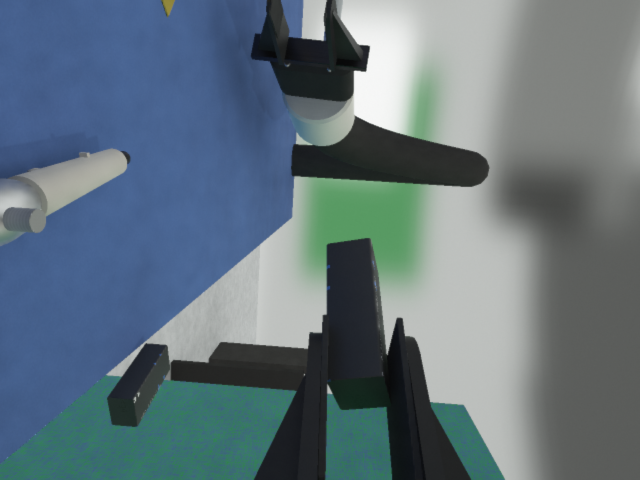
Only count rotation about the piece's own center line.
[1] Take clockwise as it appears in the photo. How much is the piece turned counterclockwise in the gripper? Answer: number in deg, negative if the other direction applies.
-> +14
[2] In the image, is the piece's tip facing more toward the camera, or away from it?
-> away
